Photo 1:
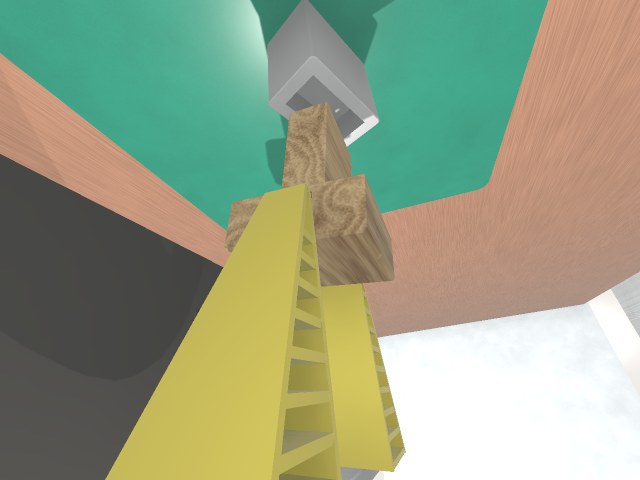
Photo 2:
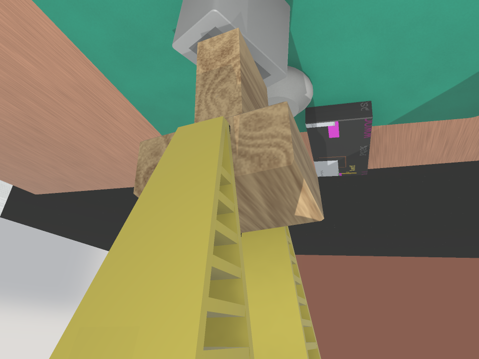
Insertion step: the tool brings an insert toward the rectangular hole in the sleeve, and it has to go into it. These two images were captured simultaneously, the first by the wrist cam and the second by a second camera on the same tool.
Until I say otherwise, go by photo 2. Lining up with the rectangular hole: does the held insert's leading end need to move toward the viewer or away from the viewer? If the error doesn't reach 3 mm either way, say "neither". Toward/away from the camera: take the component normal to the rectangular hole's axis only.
away
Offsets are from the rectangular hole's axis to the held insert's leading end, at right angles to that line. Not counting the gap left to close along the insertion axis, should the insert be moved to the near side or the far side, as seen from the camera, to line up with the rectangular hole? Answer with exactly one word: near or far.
far
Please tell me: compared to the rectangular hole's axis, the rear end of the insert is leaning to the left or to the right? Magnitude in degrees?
right, 7°
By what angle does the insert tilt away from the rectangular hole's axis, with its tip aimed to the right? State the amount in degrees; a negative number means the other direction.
-7
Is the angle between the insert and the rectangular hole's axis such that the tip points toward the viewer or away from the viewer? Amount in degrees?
away, 4°
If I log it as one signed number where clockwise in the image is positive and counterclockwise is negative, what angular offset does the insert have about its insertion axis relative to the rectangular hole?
22°
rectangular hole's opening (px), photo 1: (326, 113)
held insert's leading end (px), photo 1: (322, 136)
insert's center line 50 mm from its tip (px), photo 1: (319, 236)
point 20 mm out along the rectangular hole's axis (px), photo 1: (332, 145)
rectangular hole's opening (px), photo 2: (231, 62)
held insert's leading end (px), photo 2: (235, 67)
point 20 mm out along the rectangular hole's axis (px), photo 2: (226, 99)
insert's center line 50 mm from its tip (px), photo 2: (238, 175)
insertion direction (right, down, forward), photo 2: [0.10, -0.91, 0.40]
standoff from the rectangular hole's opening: 8.0 mm
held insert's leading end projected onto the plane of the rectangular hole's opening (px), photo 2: (237, 52)
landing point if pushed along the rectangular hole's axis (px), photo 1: (321, 124)
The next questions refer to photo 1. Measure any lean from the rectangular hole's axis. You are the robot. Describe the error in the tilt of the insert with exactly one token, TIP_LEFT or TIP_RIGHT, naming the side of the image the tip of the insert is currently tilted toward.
TIP_RIGHT
